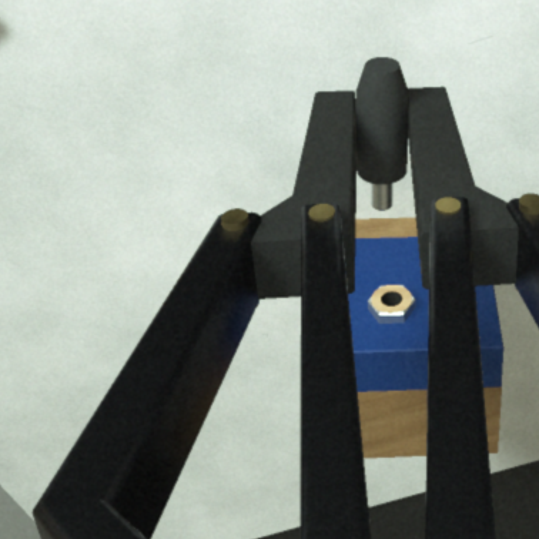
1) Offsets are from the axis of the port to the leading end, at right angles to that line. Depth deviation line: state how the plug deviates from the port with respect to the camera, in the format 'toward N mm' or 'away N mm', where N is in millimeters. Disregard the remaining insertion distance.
toward 4.2 mm
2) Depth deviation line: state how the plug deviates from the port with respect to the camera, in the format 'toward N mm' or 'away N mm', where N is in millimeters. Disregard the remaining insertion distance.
toward 4.2 mm
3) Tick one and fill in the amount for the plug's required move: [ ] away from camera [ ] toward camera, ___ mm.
Away from camera, 4.2 mm
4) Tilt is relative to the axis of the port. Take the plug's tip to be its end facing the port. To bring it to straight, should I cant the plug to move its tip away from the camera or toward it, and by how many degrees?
Tip toward the camera, 2°
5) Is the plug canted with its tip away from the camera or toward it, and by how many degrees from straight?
Tip away from the camera, 2°
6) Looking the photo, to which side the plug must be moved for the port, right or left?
Right
